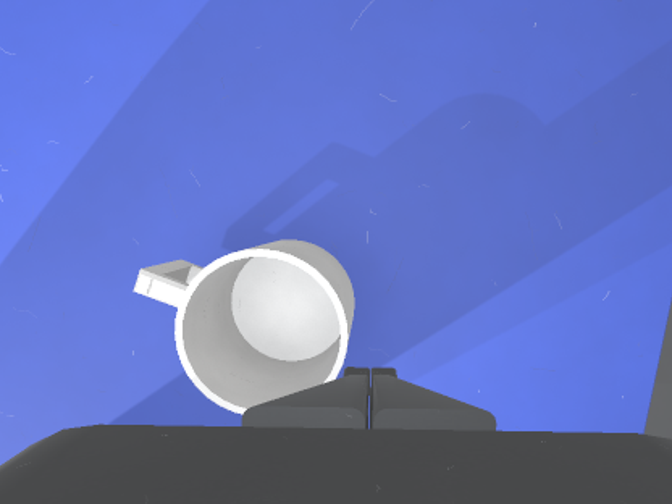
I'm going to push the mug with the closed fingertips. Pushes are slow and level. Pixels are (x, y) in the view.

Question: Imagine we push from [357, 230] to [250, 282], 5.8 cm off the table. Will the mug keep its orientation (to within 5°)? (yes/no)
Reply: no
